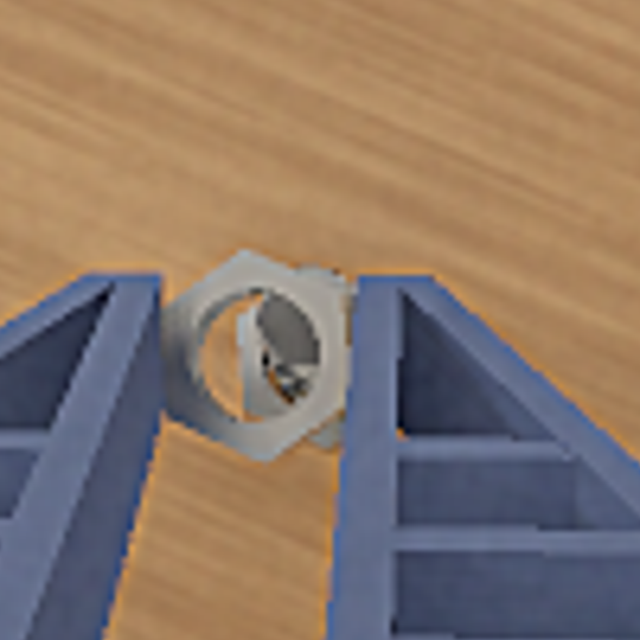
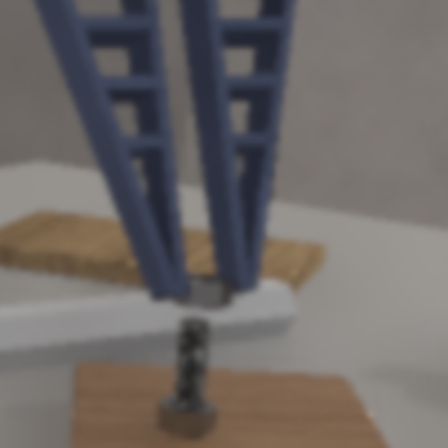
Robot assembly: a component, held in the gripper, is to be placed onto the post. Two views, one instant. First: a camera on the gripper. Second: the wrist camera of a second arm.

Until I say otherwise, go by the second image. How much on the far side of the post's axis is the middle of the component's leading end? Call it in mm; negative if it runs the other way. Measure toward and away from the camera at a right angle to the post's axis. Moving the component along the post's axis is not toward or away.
3.4

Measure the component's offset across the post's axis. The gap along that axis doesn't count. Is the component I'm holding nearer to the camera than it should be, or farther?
It's farther than it should be.

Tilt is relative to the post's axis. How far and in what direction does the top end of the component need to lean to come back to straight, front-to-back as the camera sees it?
6.0° toward the camera
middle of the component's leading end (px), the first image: (264, 359)
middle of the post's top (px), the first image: (310, 317)
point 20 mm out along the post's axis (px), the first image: (295, 257)
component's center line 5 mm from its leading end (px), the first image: (254, 355)
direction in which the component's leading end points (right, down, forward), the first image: [0.08, 0.15, 0.99]
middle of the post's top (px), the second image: (195, 321)
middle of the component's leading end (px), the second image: (201, 305)
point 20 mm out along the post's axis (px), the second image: (206, 214)
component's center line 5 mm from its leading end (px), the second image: (203, 278)
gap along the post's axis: 2.3 mm
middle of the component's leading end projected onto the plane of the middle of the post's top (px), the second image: (200, 316)
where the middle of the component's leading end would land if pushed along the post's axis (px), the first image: (266, 364)
